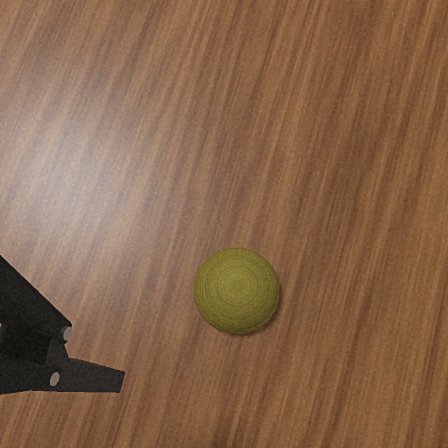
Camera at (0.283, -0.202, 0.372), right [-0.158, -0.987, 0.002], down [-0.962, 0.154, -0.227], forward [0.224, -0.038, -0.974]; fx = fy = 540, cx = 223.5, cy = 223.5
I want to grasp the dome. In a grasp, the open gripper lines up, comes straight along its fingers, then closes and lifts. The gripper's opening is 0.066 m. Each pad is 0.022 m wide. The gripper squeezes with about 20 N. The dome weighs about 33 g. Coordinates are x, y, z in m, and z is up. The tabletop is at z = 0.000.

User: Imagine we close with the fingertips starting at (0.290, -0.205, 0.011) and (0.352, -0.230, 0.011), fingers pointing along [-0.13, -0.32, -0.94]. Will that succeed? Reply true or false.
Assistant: true
